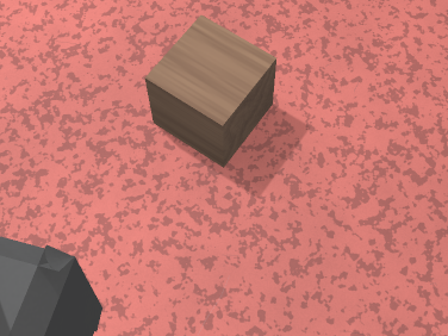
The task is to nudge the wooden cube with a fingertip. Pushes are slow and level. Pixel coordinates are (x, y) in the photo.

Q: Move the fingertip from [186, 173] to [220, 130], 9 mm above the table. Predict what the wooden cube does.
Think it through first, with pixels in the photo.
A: In the photo, it goes mostly up.
The center of mass is at [212, 91]. Projected to the push's height, it's at [213, 104].
The push's line passes right of the center of mass.
Pushing up, right of the center of mass, turns it counterclockwise.
Answer: It slides, and turns counterclockwise by about 25° (seen from above).
